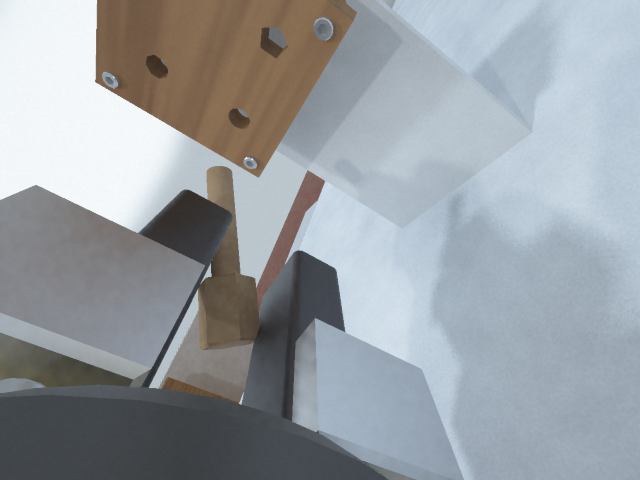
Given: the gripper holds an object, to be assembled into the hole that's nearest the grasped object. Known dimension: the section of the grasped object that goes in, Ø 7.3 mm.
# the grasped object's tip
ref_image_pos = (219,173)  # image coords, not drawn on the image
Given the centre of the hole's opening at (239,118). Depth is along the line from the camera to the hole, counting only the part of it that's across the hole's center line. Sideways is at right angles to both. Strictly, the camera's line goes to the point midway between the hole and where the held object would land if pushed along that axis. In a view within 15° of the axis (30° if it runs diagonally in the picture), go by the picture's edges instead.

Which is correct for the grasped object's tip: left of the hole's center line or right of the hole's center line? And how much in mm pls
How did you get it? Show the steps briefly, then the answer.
Tip at (219,173), hole at (239,118)
Gap along the axis ≈ 26.6 mm
Pushed straight in, it lands at (250,125)
Its miss has a component of 13.2 px right
Scale that way ≈ 3.15 px/mm
Offset = 13.2 / 3.15 = 4.2 mm
Final answer: right, 4.2 mm
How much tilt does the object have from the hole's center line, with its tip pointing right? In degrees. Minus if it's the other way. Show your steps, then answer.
Tip at (219,173)
30 mm back along its center line: (225,271)
If it were straight, that would be at (167,251)
The difference has a component of 60.8 px right
At about 4.22 px/mm, that's 60.8 / 4.22 = 14.4 mm
Its rear end leans asin(14.4 / 30) = 29° that way, so its tip points left
Final answer: -29
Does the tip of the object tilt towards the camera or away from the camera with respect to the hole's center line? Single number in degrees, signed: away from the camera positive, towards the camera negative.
-3
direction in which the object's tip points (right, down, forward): [-0.17, -0.92, 0.36]
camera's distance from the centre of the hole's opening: 12.2 cm
